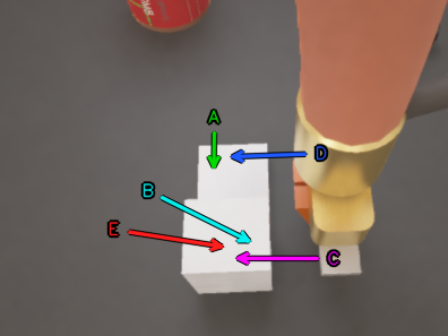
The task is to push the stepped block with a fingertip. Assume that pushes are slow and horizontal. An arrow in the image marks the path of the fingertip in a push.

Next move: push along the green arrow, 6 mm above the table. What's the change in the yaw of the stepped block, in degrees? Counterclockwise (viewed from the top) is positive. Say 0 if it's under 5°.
0
